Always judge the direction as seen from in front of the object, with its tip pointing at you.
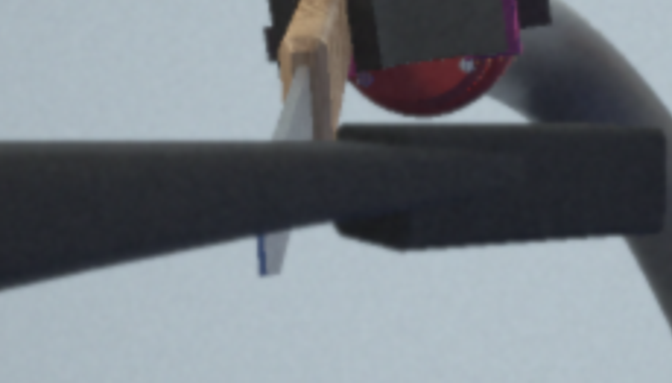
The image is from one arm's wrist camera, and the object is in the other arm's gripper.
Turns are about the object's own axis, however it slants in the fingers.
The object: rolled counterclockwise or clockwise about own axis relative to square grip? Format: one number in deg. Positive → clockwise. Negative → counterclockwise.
8
